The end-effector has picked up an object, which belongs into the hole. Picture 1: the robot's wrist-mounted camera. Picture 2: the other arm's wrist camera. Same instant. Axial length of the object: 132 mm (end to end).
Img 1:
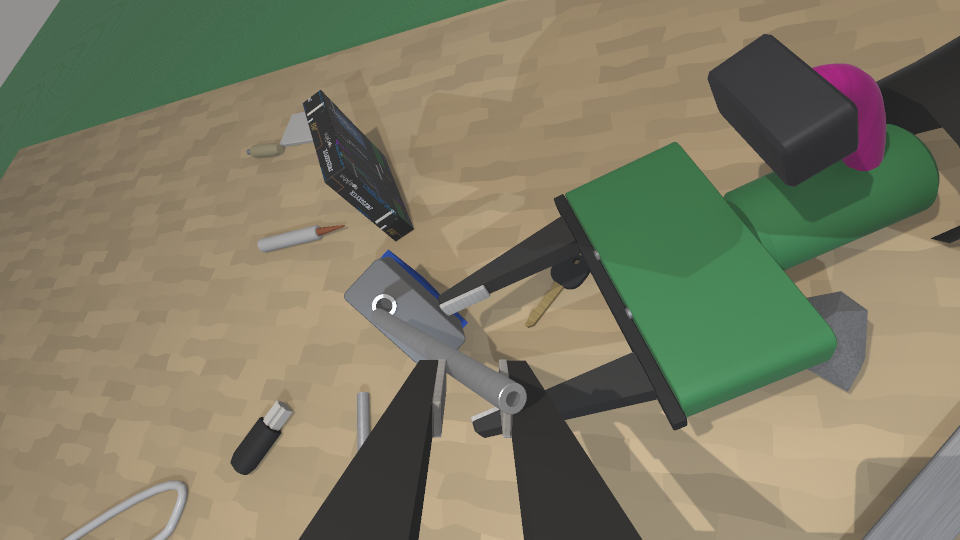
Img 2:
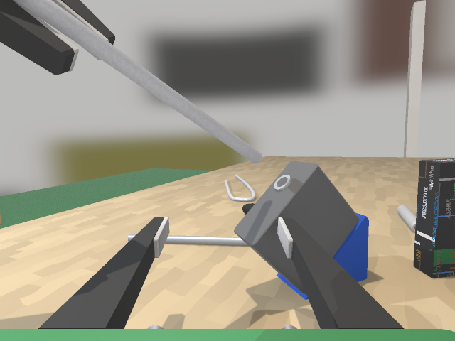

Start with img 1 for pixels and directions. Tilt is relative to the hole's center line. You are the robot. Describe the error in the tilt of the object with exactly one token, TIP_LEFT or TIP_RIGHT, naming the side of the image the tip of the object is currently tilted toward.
TIP_LEFT
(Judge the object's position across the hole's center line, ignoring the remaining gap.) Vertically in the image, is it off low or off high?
Low
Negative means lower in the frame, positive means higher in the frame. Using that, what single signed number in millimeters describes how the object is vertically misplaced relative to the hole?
-2.1 mm
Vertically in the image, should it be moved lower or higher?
Higher
